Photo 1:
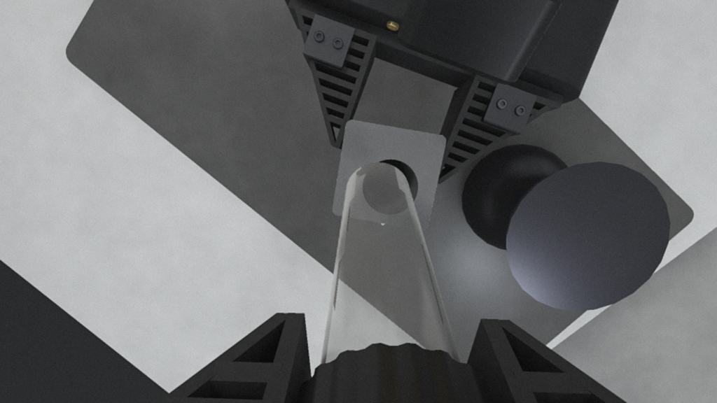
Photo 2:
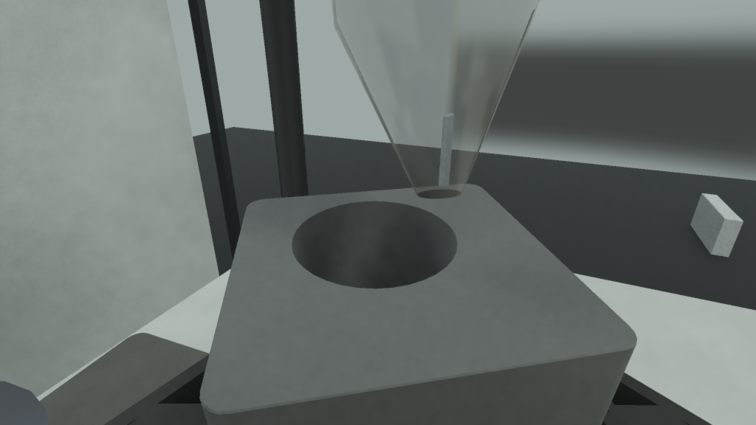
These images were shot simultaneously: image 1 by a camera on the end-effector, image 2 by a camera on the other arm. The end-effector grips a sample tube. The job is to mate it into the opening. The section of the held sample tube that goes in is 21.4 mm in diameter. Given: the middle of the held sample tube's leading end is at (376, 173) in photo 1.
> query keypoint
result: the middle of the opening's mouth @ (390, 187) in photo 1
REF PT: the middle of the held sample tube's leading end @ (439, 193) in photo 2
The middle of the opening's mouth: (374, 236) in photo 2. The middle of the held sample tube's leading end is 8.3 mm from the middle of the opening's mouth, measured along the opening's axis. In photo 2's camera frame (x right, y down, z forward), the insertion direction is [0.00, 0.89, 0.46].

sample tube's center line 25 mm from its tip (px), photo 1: (378, 199)
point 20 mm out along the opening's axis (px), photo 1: (394, 194)
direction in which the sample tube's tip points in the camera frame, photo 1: [0.03, -0.40, 0.91]
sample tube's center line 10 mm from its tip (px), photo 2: (436, 107)
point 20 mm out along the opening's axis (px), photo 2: (374, 87)
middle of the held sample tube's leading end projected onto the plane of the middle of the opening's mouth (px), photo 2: (434, 251)
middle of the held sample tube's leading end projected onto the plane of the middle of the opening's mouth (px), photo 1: (375, 171)
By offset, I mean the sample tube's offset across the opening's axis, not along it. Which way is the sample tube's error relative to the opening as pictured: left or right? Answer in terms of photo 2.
Right
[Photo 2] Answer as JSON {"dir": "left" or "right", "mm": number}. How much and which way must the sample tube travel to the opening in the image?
{"dir": "left", "mm": 8.1}
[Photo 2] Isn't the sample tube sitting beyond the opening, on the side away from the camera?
No
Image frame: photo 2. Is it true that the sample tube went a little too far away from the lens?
No
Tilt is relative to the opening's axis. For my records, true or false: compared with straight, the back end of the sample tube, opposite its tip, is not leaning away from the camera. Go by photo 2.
False
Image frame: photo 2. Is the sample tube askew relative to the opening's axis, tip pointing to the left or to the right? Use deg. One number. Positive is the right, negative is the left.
6
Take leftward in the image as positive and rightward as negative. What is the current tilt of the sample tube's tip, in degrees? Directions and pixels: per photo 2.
-6°
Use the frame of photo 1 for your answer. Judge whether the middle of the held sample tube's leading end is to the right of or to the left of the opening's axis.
left
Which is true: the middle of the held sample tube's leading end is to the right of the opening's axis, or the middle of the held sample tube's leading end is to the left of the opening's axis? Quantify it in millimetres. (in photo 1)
6.0 mm left
